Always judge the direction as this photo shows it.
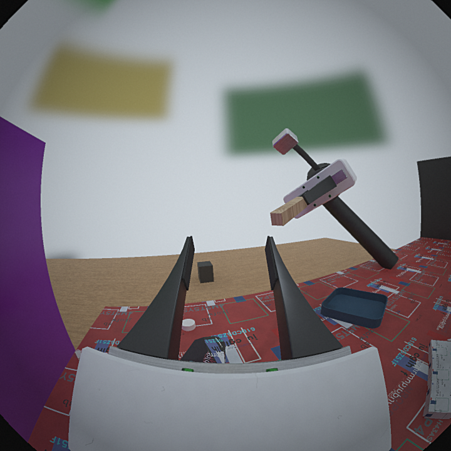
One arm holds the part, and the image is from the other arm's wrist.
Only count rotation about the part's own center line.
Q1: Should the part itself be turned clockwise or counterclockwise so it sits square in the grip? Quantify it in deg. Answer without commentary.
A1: Counterclockwise, 28 deg
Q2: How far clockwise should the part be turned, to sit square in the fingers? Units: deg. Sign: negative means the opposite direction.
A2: -28
